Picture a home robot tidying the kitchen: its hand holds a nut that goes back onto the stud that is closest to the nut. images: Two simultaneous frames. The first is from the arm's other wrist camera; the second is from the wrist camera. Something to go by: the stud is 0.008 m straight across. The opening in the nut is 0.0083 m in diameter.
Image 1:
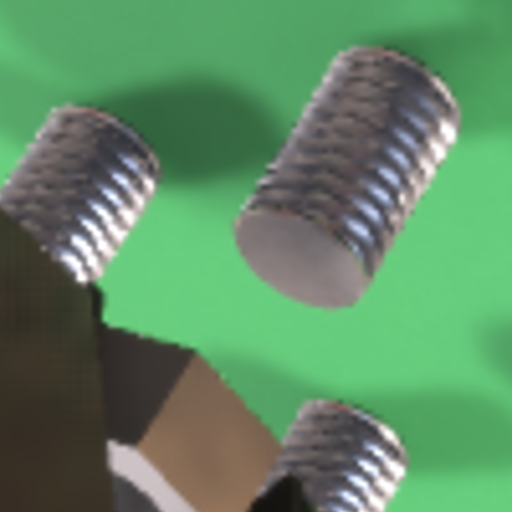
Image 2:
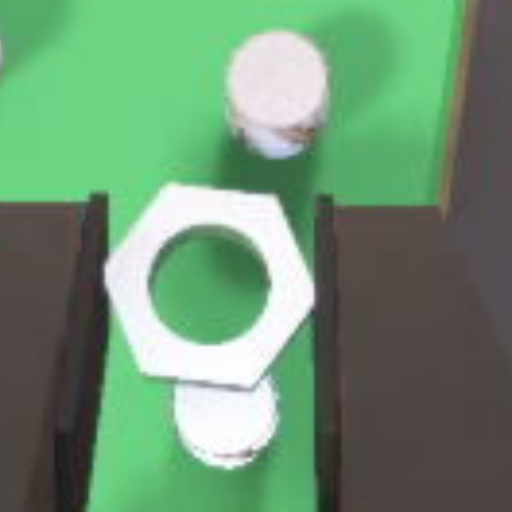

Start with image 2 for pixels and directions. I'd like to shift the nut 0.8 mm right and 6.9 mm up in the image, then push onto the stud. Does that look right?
No. That move goes the wrong way. Shift the nut 0.8 mm right and 6.9 mm down in the image. Then push it straight on.
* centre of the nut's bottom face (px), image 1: [163, 405]
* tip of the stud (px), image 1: [297, 261]
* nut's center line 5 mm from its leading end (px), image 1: [118, 479]
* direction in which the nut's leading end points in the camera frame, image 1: [0.45, -0.70, 0.55]
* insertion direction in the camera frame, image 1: [0.45, -0.70, 0.55]
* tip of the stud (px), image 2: [223, 403]
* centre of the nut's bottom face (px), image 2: [211, 296]
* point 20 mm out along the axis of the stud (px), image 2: [217, 380]
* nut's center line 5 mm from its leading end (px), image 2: [209, 287]
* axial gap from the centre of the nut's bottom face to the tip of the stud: 7.8 mm
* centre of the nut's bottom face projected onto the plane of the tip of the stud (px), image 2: [214, 308]
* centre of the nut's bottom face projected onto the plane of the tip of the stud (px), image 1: [230, 296]
